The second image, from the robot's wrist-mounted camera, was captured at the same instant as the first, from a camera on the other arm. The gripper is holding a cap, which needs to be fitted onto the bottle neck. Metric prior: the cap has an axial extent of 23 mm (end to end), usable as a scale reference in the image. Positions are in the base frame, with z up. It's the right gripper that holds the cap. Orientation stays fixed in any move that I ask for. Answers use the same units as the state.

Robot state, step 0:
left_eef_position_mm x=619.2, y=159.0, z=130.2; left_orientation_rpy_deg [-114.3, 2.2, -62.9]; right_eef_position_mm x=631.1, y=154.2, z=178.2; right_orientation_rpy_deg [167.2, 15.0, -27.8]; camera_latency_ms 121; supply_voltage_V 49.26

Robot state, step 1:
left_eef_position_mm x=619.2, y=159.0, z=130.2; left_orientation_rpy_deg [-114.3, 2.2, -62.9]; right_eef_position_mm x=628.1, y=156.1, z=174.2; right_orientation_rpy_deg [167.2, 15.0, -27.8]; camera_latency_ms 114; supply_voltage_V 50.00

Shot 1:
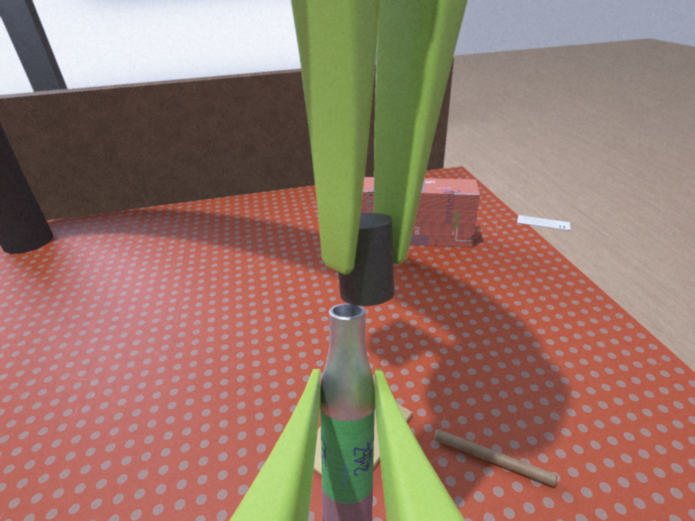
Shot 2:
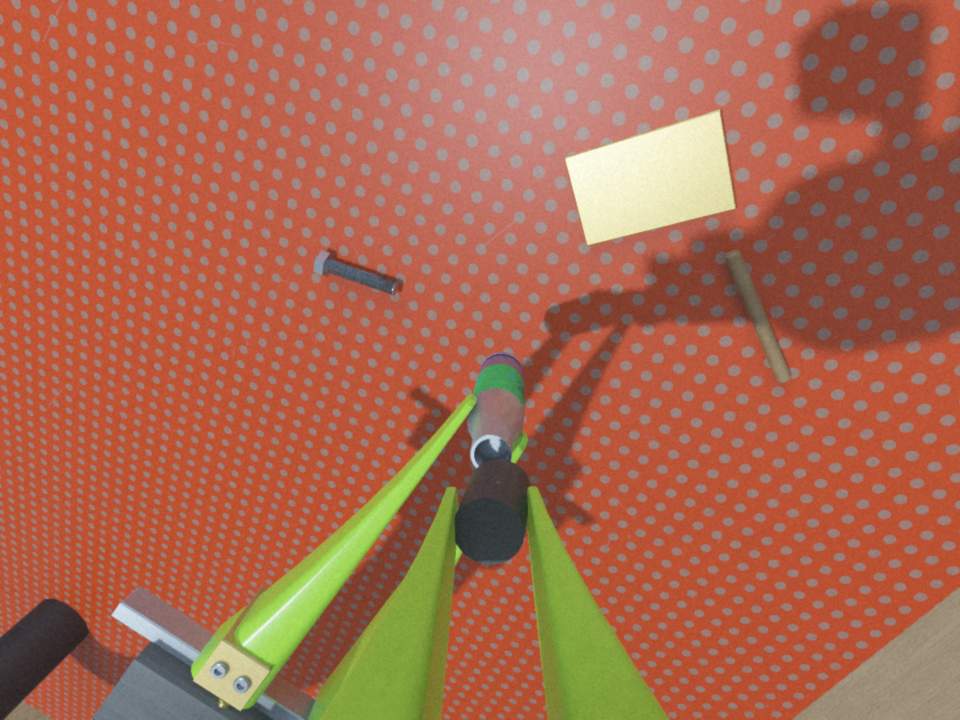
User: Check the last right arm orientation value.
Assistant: [167.2, 15.0, -27.8]
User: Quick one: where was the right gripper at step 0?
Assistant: x=631.1, y=154.2, z=178.2
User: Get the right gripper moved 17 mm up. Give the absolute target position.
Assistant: x=628.1, y=156.1, z=191.2
